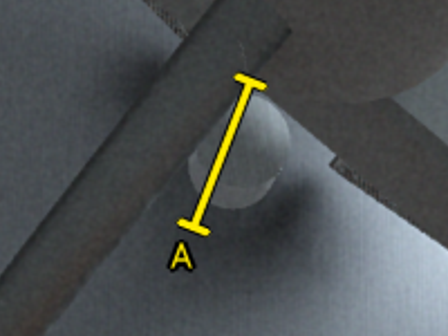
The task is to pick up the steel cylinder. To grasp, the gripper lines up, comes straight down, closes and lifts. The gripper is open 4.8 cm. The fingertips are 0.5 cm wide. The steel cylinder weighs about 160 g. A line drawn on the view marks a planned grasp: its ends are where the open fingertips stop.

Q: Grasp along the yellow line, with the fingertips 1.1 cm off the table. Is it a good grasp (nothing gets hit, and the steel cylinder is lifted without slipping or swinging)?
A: Yes.
